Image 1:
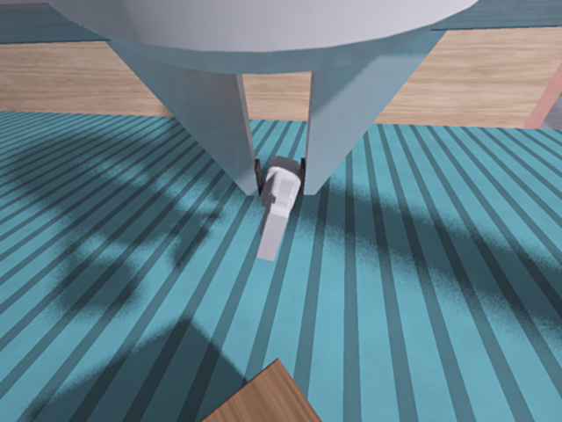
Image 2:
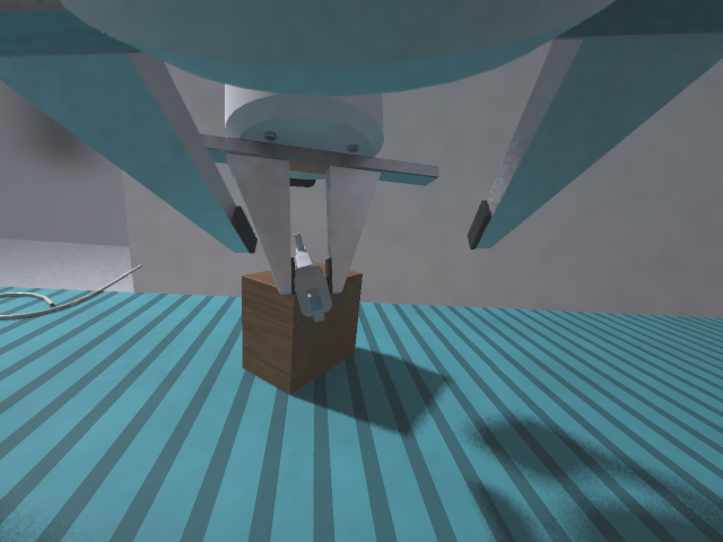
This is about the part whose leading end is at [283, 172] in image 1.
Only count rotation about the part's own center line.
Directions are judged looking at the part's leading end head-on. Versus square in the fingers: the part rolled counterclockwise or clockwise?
counterclockwise

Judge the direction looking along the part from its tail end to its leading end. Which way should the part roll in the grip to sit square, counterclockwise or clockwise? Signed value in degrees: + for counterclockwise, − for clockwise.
17

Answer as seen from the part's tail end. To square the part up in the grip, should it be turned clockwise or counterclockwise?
counterclockwise

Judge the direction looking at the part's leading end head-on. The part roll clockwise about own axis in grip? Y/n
no
